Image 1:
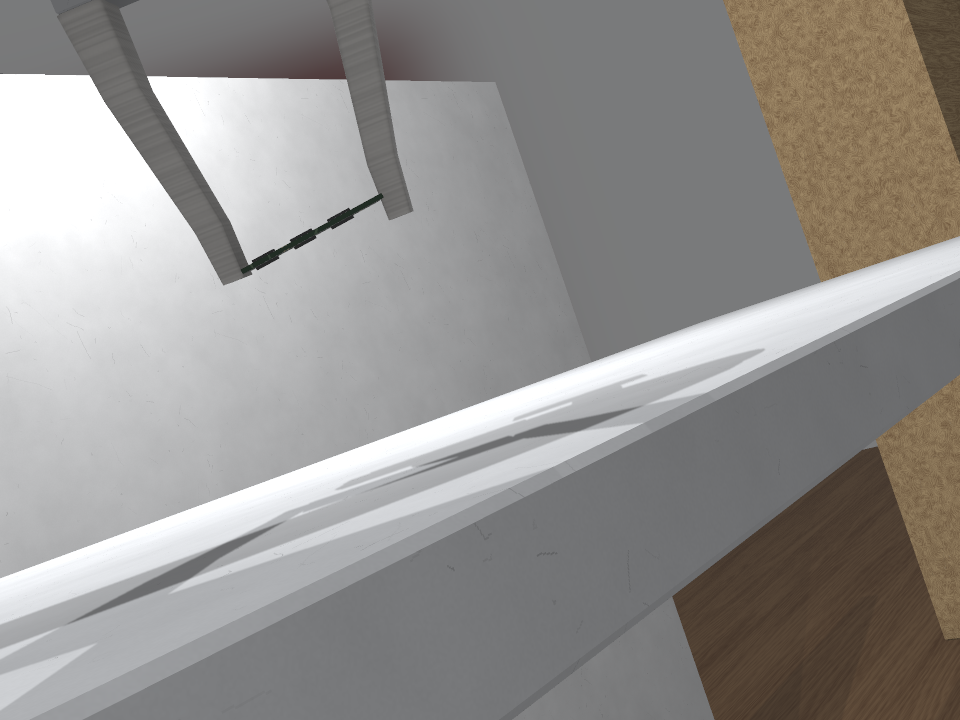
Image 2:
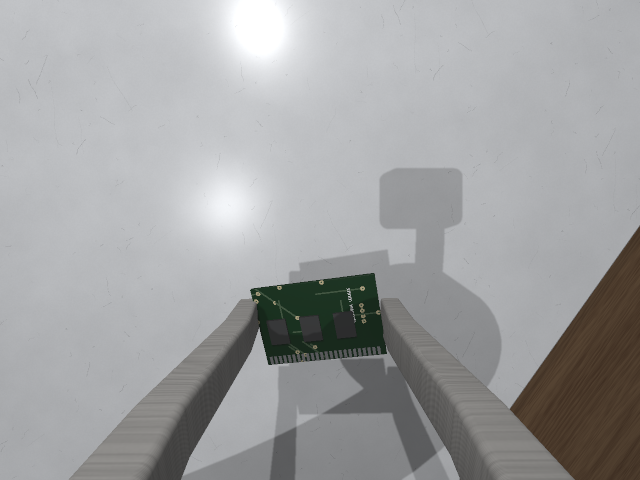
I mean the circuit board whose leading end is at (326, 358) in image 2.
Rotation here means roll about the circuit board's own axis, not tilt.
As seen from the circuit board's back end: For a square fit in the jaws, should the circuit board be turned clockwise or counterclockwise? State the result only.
Counterclockwise
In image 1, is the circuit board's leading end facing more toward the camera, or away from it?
Toward
